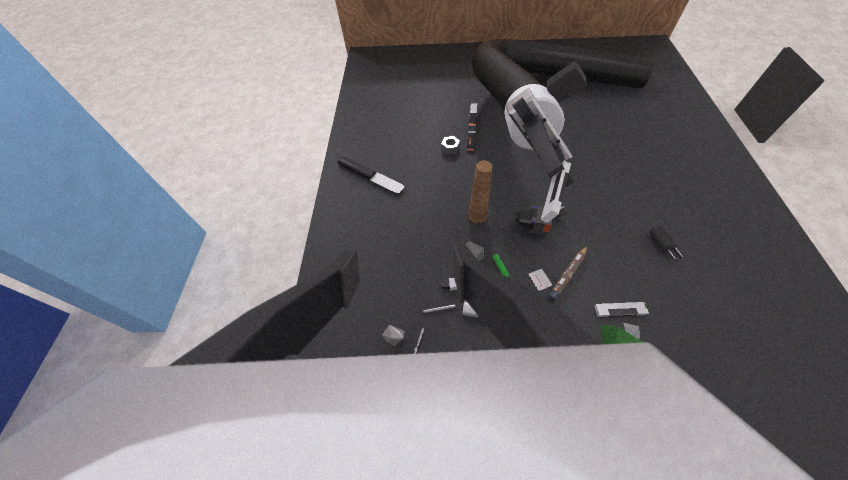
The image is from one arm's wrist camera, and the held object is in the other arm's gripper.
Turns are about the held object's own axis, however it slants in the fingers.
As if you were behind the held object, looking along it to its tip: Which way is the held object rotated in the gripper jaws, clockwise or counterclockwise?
Clockwise
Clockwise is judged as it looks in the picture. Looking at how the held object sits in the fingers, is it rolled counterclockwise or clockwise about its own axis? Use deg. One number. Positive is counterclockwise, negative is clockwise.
+26
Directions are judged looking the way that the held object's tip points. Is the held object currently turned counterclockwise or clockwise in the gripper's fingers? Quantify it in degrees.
26° clockwise
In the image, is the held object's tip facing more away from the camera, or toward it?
Toward
